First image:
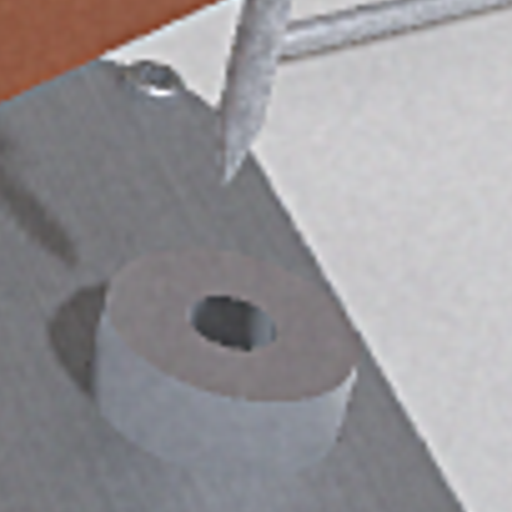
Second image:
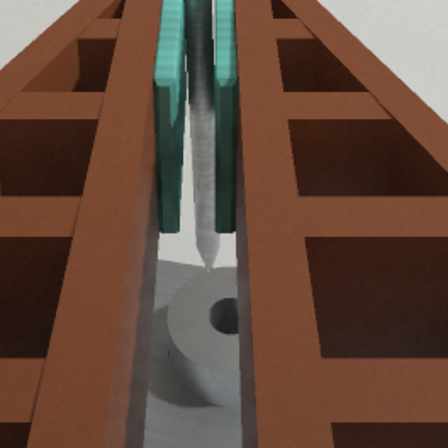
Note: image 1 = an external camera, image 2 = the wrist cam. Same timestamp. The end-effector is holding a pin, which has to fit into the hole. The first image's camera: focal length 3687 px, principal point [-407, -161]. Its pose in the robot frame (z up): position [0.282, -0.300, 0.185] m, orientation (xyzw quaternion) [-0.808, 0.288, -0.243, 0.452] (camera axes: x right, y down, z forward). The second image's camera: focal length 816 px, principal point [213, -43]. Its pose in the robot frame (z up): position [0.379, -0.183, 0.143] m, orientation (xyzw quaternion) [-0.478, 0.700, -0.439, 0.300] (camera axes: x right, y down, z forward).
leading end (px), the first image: [224, 182]
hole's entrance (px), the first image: [232, 322]
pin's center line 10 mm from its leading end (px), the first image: [259, 34]
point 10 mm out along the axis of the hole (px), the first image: [270, 181]
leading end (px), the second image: [209, 271]
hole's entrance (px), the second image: [230, 315]
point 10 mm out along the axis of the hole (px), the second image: [231, 252]
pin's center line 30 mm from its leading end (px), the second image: [199, 42]
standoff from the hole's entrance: 8.4 mm
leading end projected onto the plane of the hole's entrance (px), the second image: [209, 323]
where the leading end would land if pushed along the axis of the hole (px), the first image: [194, 300]
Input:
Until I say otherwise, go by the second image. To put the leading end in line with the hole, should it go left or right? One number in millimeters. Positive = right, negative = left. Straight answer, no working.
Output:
2.5
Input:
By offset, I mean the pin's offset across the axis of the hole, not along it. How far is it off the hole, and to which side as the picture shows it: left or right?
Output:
2.5 mm to the left
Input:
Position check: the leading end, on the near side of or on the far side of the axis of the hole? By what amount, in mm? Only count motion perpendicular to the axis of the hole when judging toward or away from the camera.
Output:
near side, 1.2 mm
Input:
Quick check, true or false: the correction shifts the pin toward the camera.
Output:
False
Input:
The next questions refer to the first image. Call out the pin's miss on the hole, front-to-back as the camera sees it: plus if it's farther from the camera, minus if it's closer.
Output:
+1.2 mm
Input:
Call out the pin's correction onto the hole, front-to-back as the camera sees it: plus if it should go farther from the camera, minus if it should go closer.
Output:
-1.2 mm
